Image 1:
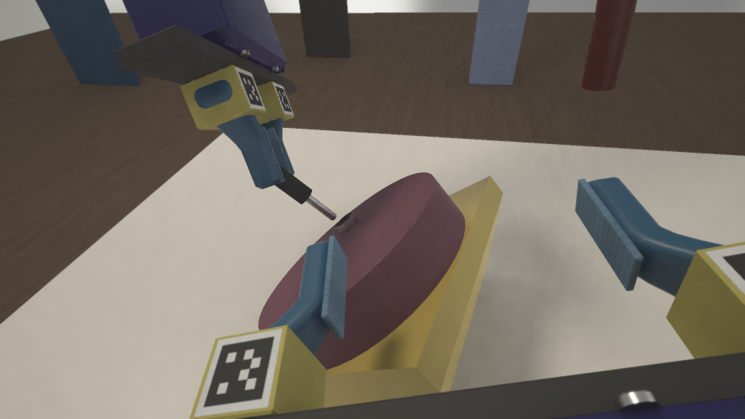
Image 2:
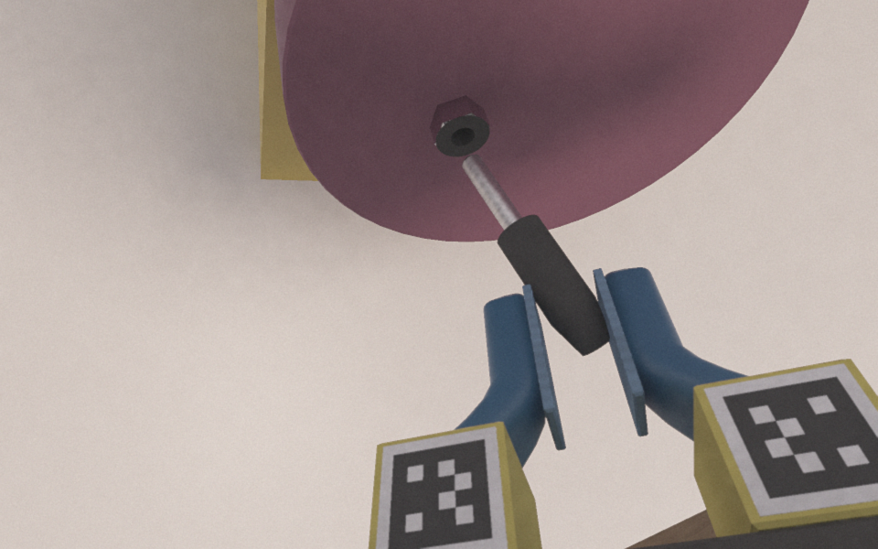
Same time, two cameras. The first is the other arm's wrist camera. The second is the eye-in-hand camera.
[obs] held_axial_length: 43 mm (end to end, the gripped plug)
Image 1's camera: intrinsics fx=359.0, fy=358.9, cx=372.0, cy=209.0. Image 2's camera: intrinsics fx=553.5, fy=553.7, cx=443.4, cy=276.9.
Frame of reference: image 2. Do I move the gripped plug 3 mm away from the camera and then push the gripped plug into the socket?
Not yet. That move goes the wrong way. Swing the gripped plug's back end 14.0° left and 7.3° towards the camera, pivoting on its tip. Shift the gripped plug 3 mm towards the camera. Then slide it straight in.
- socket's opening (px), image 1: [343, 219]
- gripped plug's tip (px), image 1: [334, 217]
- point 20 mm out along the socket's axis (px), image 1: [316, 188]
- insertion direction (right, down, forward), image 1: [0.63, 0.74, 0.22]
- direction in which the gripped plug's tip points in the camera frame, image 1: [0.71, 0.57, 0.41]
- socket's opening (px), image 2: [462, 136]
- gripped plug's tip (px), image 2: [469, 159]
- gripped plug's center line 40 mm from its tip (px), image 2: [588, 333]
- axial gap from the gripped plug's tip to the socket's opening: 3 mm
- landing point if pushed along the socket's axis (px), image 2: [465, 147]
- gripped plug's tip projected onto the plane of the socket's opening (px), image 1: [339, 222]
